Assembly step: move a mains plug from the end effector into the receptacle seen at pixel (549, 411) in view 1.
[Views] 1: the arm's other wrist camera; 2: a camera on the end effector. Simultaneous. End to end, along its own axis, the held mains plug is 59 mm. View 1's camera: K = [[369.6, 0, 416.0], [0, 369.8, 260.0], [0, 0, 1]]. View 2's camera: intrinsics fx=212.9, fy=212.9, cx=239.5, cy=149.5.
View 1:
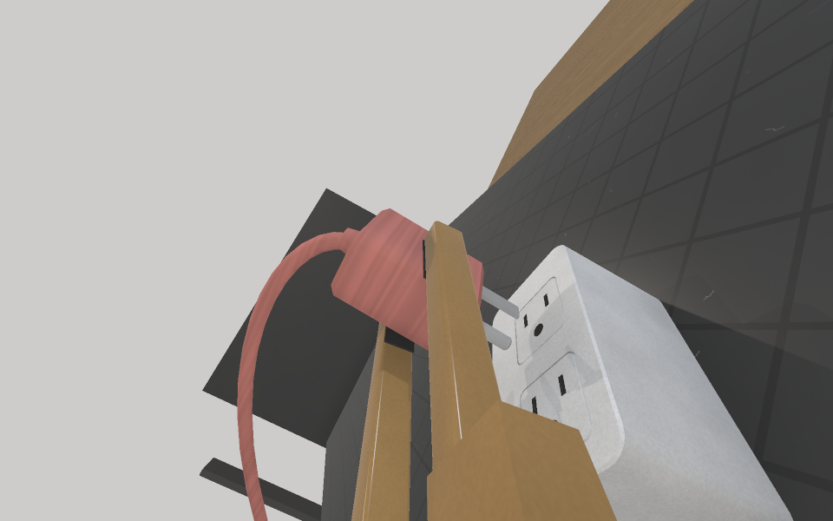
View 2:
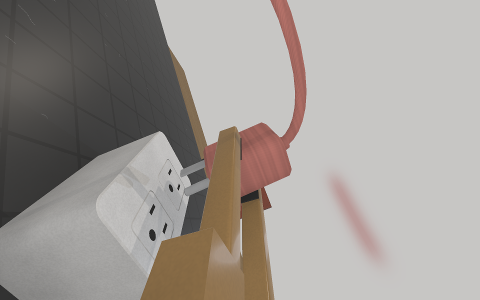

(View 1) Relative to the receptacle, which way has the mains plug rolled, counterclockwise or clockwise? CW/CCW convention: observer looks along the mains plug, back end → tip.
counterclockwise
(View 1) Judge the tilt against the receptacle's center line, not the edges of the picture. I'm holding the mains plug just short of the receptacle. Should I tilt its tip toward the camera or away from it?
Away from the camera.
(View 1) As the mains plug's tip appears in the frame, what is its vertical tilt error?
Tip tilted down
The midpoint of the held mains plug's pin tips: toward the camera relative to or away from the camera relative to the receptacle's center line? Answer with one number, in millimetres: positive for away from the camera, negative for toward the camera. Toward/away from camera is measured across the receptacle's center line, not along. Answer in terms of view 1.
20.5
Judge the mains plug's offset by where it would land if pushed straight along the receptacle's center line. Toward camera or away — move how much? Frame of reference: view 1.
20.5 mm toward the camera.
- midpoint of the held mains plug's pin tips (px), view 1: (508, 334)
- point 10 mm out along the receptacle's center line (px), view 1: (520, 395)
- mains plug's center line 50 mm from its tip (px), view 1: (381, 260)
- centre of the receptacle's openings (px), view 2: (156, 226)
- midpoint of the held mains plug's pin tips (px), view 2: (185, 186)
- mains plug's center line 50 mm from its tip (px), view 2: (263, 152)
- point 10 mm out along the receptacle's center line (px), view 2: (175, 218)
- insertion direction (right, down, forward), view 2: [-0.93, 0.36, 0.05]
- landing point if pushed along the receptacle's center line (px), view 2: (166, 194)
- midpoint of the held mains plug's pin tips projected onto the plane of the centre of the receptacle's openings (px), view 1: (537, 350)
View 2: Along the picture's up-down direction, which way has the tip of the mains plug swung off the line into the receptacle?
Downward
